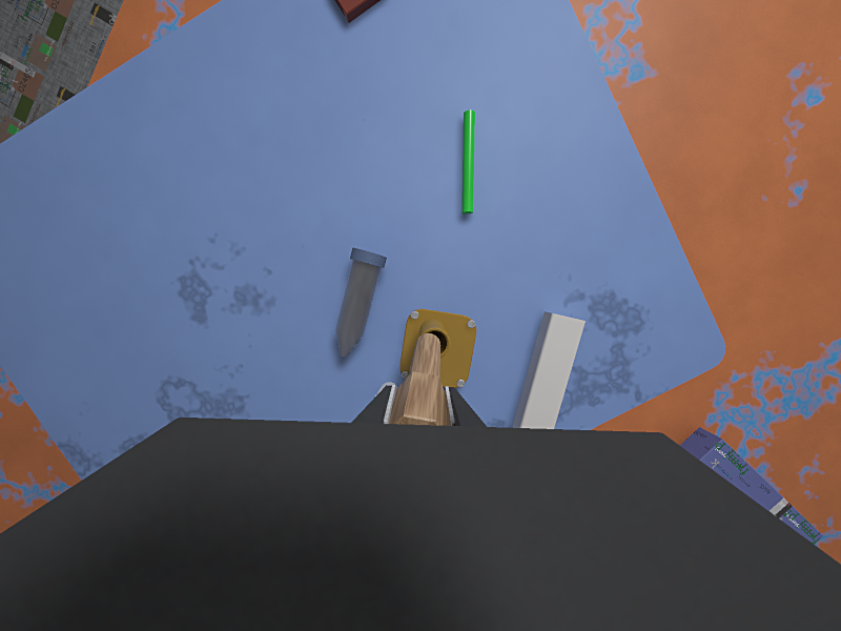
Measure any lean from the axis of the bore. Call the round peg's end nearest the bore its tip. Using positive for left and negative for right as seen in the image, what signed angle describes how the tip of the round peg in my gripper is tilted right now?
-4°

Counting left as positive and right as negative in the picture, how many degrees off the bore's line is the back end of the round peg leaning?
4°

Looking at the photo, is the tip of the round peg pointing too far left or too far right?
It's pointing too far right.

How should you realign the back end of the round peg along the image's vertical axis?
Tilt it up

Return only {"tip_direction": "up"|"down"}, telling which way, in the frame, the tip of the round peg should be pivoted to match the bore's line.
{"tip_direction": "down"}

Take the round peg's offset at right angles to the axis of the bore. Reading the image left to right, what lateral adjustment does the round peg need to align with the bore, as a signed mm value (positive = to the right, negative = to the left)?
+3.7 mm

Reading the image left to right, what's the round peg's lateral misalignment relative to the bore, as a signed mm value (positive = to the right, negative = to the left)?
-3.7 mm
